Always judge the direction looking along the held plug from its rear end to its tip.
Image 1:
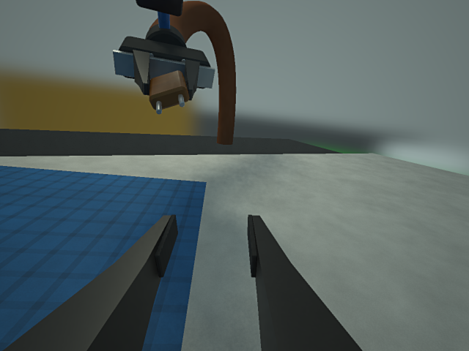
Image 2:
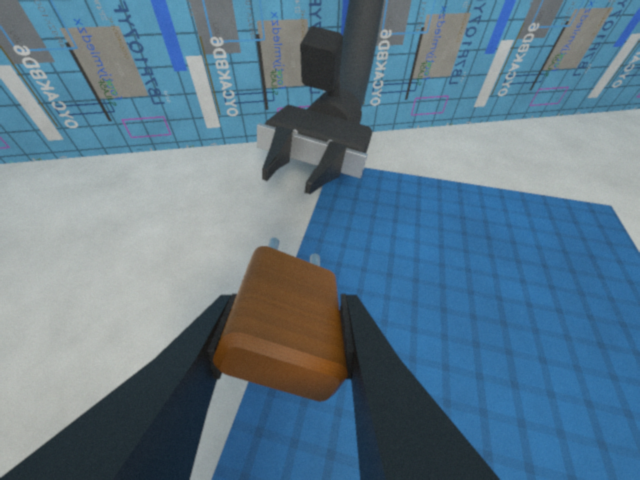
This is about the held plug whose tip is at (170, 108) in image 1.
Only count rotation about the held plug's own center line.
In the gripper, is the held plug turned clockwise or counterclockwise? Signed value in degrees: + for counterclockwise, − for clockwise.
-25
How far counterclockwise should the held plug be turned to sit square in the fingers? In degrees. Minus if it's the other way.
25
